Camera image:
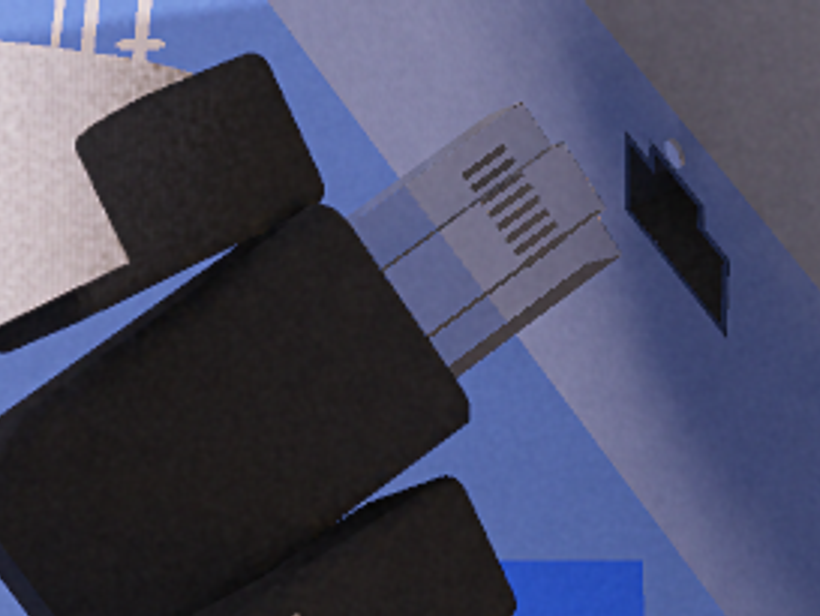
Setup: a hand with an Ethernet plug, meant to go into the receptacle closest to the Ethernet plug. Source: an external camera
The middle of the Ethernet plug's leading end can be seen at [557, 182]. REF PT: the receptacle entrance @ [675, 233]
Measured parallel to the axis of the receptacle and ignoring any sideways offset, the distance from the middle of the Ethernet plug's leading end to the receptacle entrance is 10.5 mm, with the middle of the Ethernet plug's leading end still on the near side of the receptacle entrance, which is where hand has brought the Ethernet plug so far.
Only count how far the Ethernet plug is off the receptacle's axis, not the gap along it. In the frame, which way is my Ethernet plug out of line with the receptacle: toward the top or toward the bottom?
top
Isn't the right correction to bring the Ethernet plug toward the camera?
No
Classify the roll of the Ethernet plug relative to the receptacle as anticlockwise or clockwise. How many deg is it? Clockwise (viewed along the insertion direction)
Clockwise, 39°
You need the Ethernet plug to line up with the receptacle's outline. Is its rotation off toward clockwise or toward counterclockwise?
It's off toward clockwise.
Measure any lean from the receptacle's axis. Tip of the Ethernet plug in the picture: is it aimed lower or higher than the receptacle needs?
higher
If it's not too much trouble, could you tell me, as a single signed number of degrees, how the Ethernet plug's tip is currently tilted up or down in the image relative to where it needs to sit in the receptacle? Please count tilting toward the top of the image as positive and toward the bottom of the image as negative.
+10°
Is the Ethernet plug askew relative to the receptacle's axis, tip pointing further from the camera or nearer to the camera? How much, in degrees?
Further, 1°
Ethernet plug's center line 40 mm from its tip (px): [59, 547]
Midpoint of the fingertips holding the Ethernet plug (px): [346, 354]
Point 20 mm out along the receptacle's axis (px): [426, 354]
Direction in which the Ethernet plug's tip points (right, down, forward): [0.75, -0.60, 0.26]
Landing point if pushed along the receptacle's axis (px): [694, 117]
